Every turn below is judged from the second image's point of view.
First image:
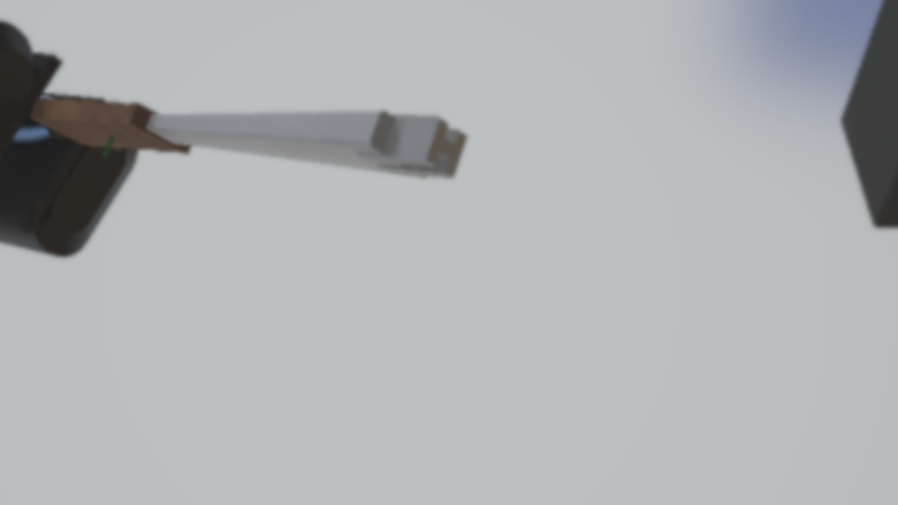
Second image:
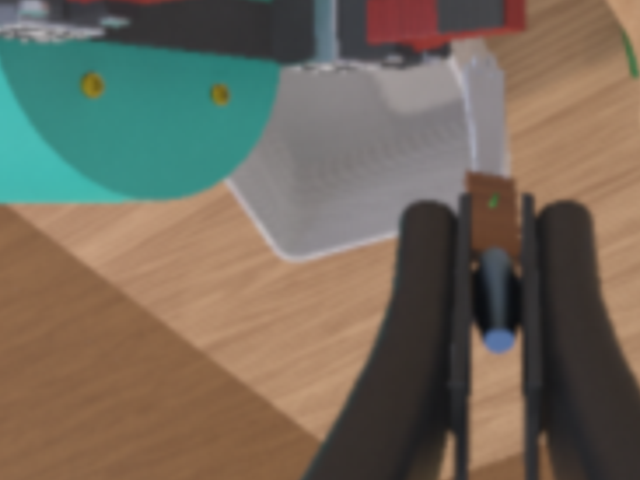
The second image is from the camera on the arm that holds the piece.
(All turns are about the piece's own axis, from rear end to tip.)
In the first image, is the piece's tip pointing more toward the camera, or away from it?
Toward

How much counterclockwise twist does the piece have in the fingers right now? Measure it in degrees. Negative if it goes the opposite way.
-12.6
